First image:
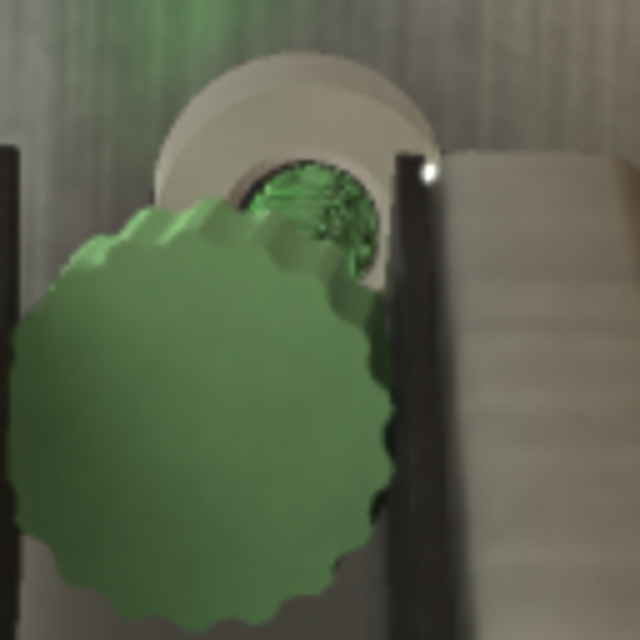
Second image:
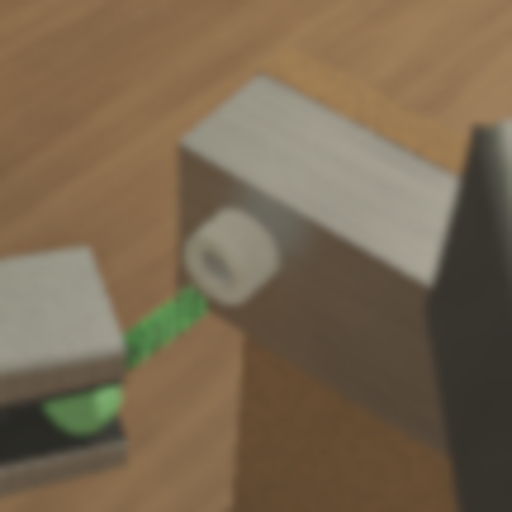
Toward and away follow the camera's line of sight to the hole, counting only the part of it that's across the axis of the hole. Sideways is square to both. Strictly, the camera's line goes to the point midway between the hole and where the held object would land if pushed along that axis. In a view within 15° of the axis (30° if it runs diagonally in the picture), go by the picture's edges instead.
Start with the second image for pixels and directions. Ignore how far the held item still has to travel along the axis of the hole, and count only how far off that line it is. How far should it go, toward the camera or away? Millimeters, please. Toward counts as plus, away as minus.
-1 mm

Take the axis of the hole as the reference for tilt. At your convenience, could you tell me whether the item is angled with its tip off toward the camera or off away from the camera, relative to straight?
Away

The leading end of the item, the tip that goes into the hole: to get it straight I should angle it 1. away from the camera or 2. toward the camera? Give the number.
2

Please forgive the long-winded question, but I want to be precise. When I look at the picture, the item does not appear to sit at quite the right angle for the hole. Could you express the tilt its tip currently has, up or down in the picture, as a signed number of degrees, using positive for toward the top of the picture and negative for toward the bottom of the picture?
-5°

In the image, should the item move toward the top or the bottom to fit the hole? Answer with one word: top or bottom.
top

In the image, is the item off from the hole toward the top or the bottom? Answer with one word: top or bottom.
bottom
